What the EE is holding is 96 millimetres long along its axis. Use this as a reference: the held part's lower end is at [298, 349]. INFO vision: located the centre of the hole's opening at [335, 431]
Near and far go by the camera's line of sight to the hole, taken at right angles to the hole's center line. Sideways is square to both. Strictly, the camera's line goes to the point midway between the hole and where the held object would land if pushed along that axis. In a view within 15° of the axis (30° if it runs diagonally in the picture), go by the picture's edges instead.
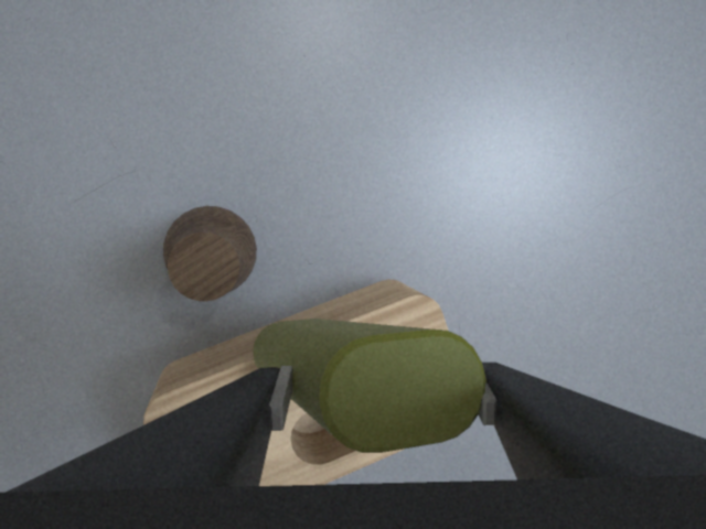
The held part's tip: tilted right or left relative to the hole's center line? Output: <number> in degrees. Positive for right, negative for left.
-9
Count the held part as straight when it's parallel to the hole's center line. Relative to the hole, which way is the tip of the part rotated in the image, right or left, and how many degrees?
Left, 9 degrees
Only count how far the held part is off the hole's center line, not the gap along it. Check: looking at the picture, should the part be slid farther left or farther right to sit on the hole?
Farther right
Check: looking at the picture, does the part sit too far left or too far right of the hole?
Too far left
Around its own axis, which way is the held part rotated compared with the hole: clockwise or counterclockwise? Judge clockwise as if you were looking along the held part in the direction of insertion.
Clockwise
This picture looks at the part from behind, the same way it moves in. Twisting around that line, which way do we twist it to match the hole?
Counterclockwise.
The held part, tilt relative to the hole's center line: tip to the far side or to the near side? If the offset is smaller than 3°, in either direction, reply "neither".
Far side
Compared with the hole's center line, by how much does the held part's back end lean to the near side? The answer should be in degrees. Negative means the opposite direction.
+9
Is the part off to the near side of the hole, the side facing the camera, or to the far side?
near
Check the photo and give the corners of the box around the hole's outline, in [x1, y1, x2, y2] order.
[291, 397, 377, 466]
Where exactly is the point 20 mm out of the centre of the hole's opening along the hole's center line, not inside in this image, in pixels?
[346, 458]
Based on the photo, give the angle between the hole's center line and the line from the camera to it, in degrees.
26°
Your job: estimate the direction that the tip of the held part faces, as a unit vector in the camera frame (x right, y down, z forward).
[-0.29, 0.07, 0.95]
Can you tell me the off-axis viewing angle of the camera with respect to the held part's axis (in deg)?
12°
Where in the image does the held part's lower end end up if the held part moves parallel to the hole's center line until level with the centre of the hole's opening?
[298, 347]
